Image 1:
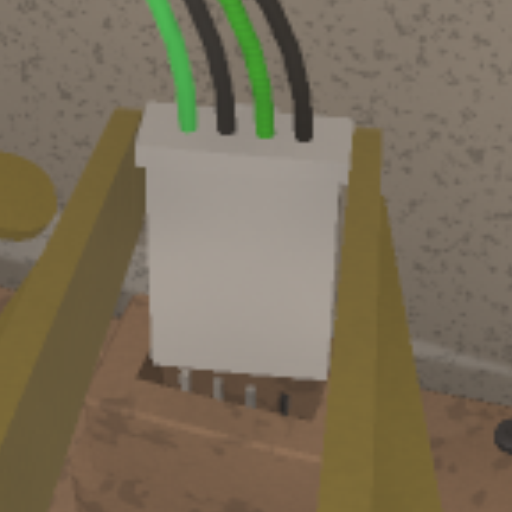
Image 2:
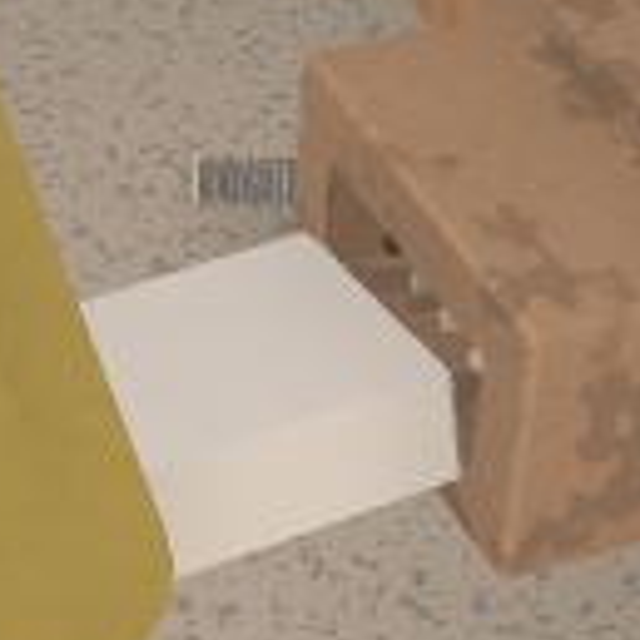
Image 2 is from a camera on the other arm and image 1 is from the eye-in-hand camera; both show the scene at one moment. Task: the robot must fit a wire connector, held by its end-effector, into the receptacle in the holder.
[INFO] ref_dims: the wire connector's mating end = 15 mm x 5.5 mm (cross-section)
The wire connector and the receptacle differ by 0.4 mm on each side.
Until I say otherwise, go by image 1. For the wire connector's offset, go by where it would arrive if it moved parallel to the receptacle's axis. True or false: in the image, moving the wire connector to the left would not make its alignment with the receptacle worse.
True
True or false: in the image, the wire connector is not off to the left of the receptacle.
True
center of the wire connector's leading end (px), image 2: (385, 347)
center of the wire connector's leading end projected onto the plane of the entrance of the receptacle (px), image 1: (242, 356)
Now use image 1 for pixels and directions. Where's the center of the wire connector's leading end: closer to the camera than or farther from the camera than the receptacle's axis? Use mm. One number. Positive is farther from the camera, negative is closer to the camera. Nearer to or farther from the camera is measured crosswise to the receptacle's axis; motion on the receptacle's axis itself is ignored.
+2.0
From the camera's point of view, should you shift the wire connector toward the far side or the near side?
The near side
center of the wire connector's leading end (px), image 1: (242, 353)
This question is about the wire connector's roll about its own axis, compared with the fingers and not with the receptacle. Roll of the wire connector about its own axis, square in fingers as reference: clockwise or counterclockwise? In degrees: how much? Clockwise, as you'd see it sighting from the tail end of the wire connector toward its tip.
0.0°
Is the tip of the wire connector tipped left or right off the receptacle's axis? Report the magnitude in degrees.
left, 0.8°
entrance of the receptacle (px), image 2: (398, 309)
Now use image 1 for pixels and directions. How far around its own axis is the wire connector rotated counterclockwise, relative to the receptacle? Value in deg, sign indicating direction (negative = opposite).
+10.9
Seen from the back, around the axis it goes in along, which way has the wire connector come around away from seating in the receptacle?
Counterclockwise
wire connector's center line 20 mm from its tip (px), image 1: (245, 173)
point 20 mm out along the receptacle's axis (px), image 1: (231, 210)
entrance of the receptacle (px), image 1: (233, 374)
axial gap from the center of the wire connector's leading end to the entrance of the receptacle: 0.4 mm
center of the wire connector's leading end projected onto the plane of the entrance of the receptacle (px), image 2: (393, 345)
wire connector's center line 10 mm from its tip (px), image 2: (180, 416)
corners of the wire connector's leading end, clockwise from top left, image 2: (311, 229), (453, 367), (465, 475), (325, 330)
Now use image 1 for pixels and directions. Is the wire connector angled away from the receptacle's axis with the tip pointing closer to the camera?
yes
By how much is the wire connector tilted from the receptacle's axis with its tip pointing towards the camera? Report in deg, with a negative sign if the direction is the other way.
+5.5
